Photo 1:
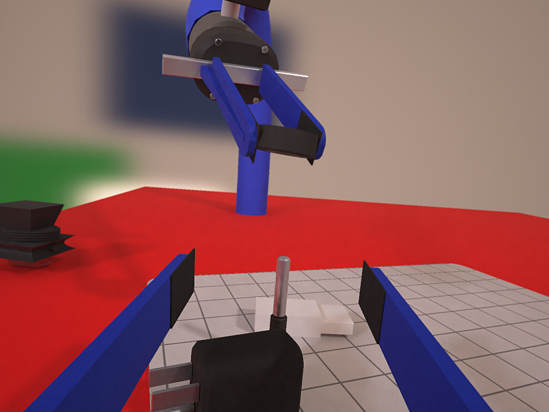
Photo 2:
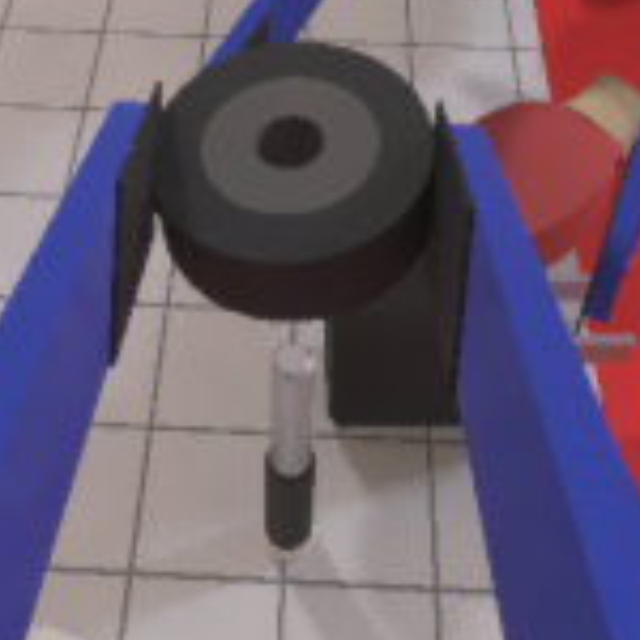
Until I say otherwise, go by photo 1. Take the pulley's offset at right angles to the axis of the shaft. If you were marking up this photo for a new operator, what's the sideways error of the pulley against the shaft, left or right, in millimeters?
Left, 5 mm

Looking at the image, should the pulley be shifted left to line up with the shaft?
No

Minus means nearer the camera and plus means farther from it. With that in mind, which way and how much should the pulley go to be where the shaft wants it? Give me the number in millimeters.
-10 mm

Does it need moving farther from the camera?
No.

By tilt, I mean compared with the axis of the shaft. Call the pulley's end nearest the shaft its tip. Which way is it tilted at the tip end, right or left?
left

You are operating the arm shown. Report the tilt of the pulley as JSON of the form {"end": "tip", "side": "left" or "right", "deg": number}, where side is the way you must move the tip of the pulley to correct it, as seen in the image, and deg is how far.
{"end": "tip", "side": "right", "deg": 5}

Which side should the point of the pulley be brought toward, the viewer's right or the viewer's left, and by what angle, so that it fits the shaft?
The viewer's right, 5°

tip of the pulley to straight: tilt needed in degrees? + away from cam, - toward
+2°

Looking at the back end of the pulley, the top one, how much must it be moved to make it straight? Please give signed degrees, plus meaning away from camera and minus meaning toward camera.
-2°
